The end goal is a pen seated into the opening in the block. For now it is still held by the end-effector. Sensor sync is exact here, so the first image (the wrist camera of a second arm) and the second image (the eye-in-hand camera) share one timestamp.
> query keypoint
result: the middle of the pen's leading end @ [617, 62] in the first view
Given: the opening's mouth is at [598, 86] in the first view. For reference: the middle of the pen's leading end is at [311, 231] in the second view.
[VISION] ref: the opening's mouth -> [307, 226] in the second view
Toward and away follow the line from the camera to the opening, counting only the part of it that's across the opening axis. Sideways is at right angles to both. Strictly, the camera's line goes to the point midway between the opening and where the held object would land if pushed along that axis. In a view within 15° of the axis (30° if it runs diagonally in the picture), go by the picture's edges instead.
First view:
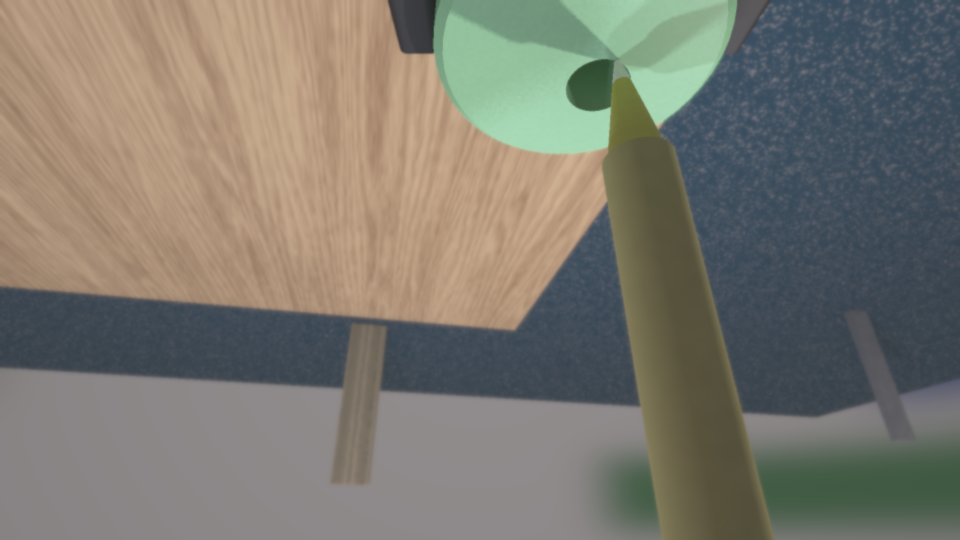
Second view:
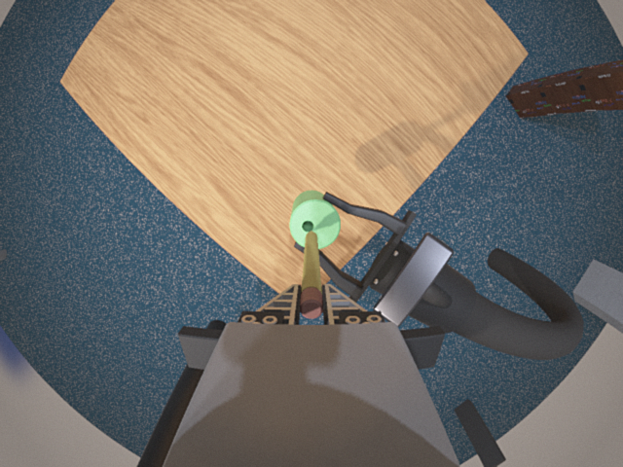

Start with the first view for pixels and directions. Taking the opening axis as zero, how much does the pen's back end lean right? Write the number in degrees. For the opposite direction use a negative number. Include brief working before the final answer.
Leading end at [617, 62]
50 mm back along its center line: [679, 359]
If it were straight, that would be at [674, 354]
The difference has a component of 4.1 px right
At about 9.29 px/mm, that's 4.1 / 9.29 = 0.4 mm
Its back end leans asin(0.4 / 50) = 0° that way
Final answer: 0

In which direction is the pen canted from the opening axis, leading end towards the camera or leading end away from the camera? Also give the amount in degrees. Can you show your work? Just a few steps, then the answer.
If it were straight, the pen would be seen about 40° from end-on
It's seen about 42° from end-on
Its back end leans 42 - 40 = 2° away from the camera, so its leading end points towards the camera
Final answer: 2° towards

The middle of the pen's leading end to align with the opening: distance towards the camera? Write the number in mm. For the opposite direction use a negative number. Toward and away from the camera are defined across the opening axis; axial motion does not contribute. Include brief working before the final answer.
The first view: leading end at [617, 62], opening at [598, 86]
The second view: leading end at [311, 231], opening at [307, 226]
Let g be the gap along the axis, d the offset away from the first view's camera, and s the offset to the right in the first view
s ≈ 3.7 mm
In the first view it looks -3.0 mm out along the axis: 0.66 g + 0.75 d - 0.02 s = -3.0
In the second view it looks 2.8 mm across the axis (right is positive): -0.96 d - 0.29 s = 2.8
Solving: g = 0.2 mm, d = -4.0 mm
Final answer: -4.0

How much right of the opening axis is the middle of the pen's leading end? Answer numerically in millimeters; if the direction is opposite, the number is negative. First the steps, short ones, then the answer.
Leading end at [617, 62], opening at [598, 86]
Gap along the axis ≈ 0.2 mm
Pushed straight in, it lands at [617, 61]
Its miss has a component of 23.5 px right
Scale that way ≈ 6.31 px/mm
Offset = 23.5 / 6.31 = 3.7 mm
Final answer: 3.7

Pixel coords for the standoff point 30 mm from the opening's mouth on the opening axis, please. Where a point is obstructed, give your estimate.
[621, 231]

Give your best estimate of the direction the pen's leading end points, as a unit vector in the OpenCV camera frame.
[-0.02, -0.88, 0.47]

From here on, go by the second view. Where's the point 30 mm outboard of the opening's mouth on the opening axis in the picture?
[308, 235]

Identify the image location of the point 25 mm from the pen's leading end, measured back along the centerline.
[311, 238]

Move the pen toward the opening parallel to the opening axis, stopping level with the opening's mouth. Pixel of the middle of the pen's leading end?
[311, 230]

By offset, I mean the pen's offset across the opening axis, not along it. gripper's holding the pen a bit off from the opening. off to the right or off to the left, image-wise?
to the right

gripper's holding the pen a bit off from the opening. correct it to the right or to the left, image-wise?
to the left

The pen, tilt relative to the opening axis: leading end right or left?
right
